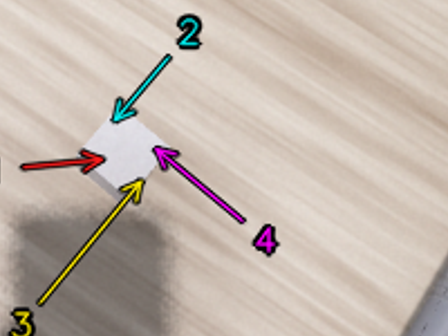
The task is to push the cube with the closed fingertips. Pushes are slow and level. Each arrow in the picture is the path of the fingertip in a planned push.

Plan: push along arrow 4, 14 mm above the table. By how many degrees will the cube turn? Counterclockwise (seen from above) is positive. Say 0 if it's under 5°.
41
